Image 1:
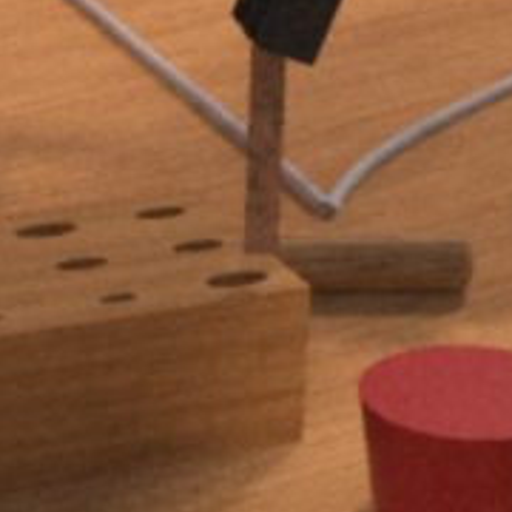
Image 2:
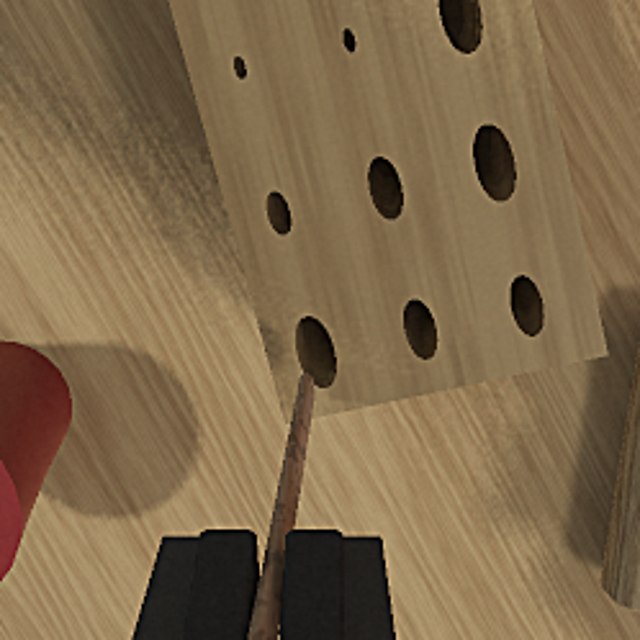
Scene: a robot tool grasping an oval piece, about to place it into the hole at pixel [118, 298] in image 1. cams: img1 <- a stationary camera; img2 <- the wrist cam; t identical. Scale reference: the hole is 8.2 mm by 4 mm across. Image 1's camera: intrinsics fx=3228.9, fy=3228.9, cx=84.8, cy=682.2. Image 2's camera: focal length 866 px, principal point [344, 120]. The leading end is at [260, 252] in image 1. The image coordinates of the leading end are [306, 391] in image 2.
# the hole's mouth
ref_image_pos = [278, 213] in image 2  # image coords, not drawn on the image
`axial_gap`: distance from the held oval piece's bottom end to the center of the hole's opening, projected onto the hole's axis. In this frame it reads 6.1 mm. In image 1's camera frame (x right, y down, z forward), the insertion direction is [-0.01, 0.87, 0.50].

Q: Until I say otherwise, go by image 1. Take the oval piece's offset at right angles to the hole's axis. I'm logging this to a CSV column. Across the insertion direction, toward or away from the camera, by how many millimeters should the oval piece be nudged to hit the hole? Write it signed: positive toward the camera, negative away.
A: 10.7
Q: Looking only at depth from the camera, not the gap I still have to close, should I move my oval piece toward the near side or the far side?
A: Toward the near side.
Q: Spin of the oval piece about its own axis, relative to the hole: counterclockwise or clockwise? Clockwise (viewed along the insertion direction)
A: clockwise
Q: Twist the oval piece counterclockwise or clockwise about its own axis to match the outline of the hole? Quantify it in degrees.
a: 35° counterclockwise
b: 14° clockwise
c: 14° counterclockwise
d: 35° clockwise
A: c
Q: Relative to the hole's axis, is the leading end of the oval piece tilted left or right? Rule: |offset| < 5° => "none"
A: none
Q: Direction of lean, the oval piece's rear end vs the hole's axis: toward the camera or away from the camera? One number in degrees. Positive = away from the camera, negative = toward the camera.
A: 0
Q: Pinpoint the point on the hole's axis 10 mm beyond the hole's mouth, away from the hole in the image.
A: [118, 251]
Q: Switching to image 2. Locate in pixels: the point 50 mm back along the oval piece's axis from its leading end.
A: [270, 593]
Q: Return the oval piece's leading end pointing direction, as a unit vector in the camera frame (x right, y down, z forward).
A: [0.04, -0.16, 0.99]
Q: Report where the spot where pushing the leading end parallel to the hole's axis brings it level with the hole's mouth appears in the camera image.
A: [309, 375]
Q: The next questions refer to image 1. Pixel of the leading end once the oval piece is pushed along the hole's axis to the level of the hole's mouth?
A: [259, 280]
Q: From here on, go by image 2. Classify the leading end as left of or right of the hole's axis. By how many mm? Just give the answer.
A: right, 12.6 mm
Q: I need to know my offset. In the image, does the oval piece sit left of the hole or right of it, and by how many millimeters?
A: Right of it, 12.6 mm
